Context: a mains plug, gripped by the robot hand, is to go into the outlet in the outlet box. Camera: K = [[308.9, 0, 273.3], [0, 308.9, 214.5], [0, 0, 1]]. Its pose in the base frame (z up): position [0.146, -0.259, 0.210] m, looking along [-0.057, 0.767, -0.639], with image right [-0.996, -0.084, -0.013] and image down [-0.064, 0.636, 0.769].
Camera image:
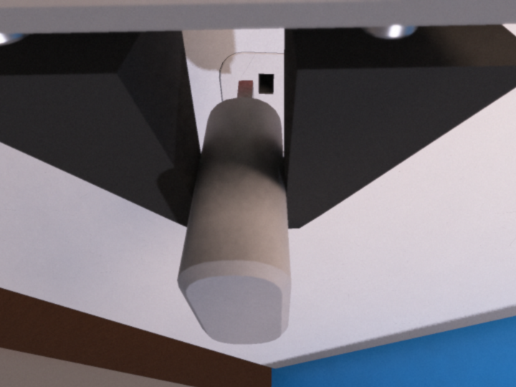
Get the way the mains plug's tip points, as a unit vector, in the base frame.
[0.04, -0.02, -1.00]

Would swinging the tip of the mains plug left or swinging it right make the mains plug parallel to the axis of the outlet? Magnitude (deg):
Right, 2°

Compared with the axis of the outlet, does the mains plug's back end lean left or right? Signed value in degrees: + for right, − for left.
2

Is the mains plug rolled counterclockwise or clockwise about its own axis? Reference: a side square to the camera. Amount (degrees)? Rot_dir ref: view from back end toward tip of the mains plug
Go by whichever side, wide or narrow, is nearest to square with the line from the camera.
Counterclockwise, 6°

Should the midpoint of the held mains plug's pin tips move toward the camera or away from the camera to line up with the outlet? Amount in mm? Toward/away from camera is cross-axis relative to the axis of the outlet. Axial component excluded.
Away, 15.9 mm

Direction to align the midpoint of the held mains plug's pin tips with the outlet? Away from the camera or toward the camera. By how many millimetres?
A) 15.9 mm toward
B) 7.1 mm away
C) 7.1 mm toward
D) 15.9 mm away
D

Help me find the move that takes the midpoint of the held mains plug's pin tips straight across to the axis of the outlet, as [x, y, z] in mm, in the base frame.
[-5.2, 16.0, 0.0]

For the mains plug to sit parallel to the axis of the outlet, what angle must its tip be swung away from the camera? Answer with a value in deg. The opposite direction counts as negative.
1

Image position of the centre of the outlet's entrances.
[265, 108]

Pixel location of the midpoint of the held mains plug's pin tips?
[249, 122]

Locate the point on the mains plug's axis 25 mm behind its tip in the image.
[246, 179]

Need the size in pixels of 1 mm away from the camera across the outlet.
2.1

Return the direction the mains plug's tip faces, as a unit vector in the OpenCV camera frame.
[-0.02, -0.78, 0.62]

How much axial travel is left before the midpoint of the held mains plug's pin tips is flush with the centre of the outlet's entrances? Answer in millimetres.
35.0 mm

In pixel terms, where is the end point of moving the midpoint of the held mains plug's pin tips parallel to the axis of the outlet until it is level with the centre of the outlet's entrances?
[255, 70]

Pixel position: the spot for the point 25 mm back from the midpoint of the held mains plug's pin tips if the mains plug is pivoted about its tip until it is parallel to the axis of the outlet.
[243, 178]
